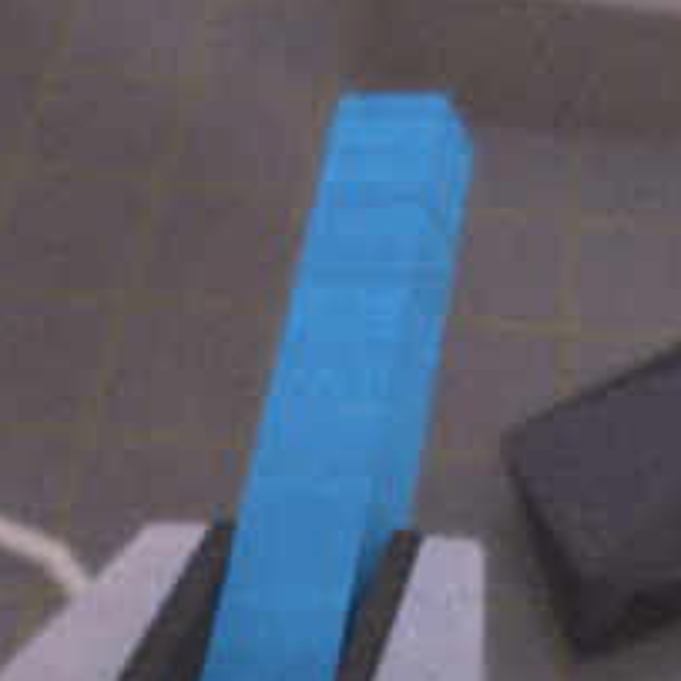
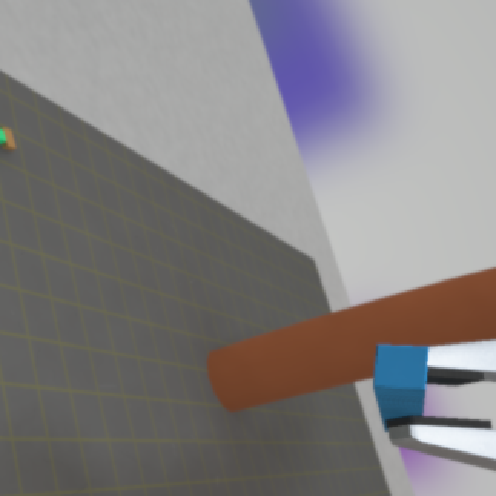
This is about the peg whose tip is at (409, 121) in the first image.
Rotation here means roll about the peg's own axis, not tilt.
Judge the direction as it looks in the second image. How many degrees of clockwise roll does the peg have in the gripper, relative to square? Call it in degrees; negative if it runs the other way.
10
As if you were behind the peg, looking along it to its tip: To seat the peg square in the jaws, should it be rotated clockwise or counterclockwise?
clockwise
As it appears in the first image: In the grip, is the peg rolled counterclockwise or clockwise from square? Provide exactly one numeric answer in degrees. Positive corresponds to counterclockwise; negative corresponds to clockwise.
10
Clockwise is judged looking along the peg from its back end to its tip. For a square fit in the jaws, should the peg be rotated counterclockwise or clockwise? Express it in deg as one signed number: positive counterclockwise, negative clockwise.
-10
